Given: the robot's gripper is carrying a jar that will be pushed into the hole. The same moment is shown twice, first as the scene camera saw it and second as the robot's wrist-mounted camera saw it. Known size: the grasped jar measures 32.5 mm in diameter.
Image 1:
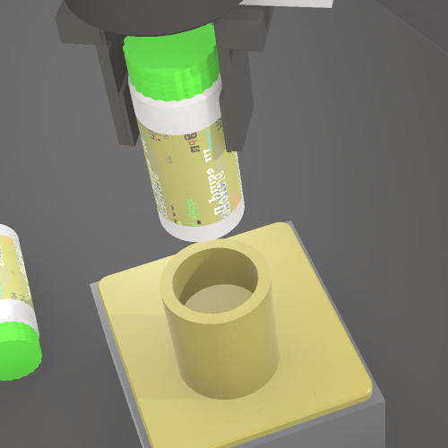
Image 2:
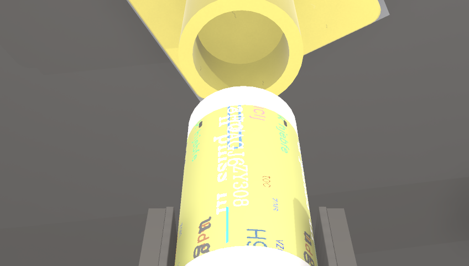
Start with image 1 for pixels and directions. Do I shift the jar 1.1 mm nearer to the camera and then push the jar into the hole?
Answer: No. That move goes the wrong way. Tilt the jar's tail end 2° further from the camera, pivoting on its leading end. Move the jar 1.1 mm further from the camera. Then slide it straight in.
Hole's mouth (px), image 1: [215, 280]
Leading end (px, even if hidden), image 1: [202, 212]
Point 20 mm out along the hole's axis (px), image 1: [209, 247]
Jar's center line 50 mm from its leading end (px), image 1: [184, 116]
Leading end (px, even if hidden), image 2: [242, 126]
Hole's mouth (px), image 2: [240, 55]
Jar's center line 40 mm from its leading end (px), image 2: [244, 230]
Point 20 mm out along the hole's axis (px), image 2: [241, 85]
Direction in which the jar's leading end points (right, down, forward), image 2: [0.00, -0.65, 0.76]
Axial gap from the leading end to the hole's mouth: 40.8 mm
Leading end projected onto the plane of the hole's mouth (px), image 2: [240, 58]
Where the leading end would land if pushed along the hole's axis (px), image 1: [214, 282]
